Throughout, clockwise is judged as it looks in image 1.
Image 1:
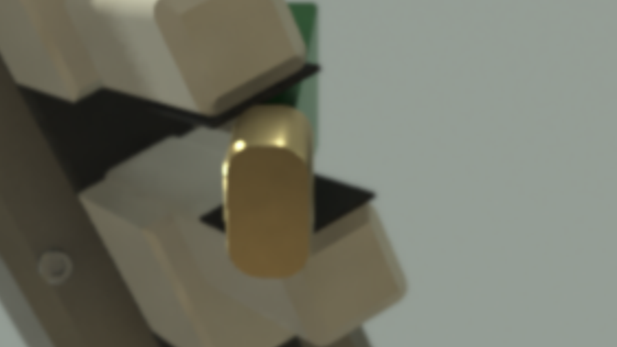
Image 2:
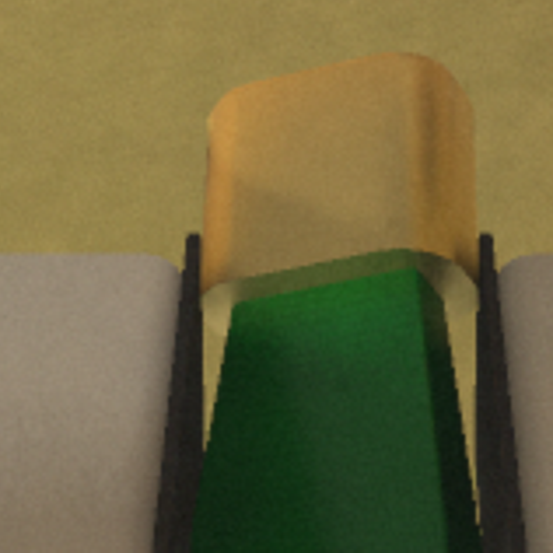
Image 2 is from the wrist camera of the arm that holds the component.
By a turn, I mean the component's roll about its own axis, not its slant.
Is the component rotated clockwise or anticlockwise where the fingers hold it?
Clockwise
